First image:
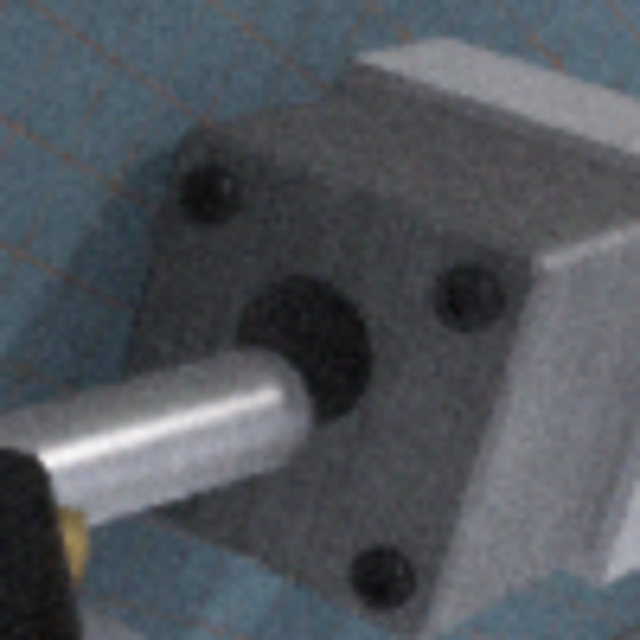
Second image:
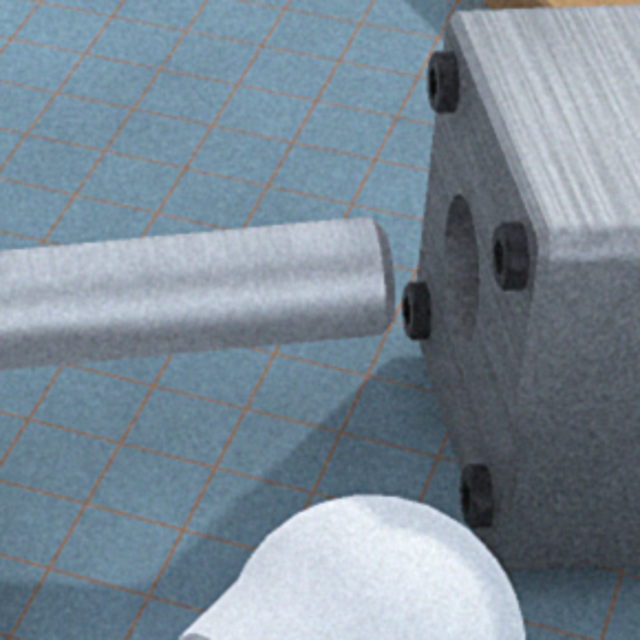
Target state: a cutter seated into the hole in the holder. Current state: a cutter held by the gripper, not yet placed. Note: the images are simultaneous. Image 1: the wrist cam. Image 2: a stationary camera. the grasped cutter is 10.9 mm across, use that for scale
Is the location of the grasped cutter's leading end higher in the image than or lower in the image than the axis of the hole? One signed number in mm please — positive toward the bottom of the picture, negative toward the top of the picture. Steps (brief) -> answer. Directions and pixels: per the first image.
Leading end at (266, 405), hole at (302, 350)
Gap along the axis ≈ 7.6 mm
Pushed straight in, it lands at (312, 388)
Its miss has a component of 38.8 px toward the bottom of the picture
Scale that way ≈ 10.96 px/mm
Offset = 38.8 / 10.96 = 3.5 mm
So: 3.5
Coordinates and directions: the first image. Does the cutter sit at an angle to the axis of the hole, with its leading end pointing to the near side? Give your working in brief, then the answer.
Leading end at (266, 405)
20 mm back along its center line: (120, 448)
If it were straight, that would be at (133, 456)
The difference has a component of 10.4 px to the far side
At about 9.5 px/mm, that's 10.4 / 9.5 = 1.1 mm
Its tail end leans asin(1.1 / 20) = 3° that way, so its leading end points to the near side
So: Yes
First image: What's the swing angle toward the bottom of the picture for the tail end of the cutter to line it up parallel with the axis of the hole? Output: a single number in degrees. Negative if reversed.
3
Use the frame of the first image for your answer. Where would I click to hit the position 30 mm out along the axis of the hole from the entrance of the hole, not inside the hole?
(105, 421)
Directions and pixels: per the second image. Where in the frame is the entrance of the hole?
(461, 270)
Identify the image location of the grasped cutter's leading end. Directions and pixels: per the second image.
(386, 275)
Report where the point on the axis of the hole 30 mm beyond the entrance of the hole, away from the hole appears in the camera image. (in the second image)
(137, 281)
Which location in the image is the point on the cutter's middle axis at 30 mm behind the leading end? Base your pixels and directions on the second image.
(58, 305)
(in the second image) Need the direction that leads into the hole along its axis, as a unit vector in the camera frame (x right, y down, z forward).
[1.00, -0.03, 0.00]
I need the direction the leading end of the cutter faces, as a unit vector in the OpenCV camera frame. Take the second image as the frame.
[0.99, -0.09, -0.04]
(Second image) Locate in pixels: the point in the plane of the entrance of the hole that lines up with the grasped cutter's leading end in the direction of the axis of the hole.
(470, 272)
